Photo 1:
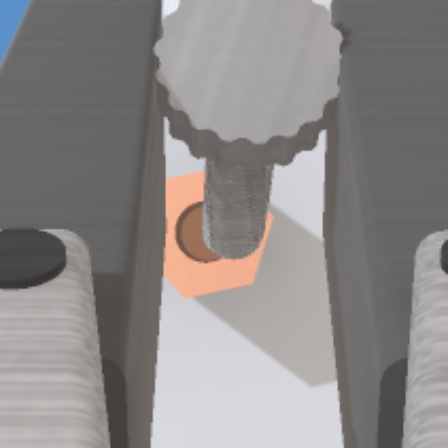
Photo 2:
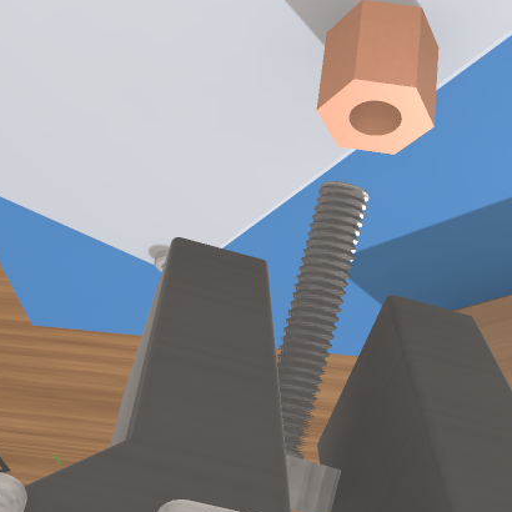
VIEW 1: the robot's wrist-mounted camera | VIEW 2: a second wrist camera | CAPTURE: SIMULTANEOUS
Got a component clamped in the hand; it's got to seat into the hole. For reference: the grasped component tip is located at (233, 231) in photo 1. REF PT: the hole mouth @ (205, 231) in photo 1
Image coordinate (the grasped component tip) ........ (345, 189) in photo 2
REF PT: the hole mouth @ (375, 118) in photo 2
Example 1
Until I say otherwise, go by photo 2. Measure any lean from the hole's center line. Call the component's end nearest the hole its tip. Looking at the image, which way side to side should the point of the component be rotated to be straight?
Left
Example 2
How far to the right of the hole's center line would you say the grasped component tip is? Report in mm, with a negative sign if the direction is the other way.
-2.2
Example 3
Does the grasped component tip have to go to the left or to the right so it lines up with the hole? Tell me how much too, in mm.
2.2 mm right
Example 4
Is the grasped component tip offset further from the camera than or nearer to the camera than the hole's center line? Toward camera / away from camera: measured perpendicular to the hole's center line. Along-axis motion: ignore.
Nearer
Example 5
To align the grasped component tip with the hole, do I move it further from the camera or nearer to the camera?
Further
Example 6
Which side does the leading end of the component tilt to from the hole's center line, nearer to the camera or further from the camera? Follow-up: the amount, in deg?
19 deg nearer
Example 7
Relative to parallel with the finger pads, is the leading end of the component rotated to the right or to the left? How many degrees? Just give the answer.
2 deg right
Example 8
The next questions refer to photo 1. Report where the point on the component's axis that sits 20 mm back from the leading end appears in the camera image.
(243, 126)
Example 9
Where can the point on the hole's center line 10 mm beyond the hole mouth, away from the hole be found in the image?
(203, 231)
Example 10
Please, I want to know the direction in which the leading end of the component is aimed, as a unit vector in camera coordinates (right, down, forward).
[-0.05, 0.40, 0.91]
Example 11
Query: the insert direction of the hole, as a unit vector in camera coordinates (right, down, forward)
[-0.02, 0.05, 1.00]
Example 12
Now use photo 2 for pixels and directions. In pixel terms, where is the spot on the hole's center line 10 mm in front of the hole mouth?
(367, 199)
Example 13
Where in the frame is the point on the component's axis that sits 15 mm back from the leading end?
(306, 340)
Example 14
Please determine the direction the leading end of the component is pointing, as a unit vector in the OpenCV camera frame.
[0.26, -0.96, 0.11]
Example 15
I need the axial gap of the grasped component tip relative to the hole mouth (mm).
9.7
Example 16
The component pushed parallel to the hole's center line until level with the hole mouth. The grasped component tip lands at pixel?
(353, 111)
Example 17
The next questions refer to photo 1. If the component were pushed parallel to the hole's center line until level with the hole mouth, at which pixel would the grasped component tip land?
(232, 232)
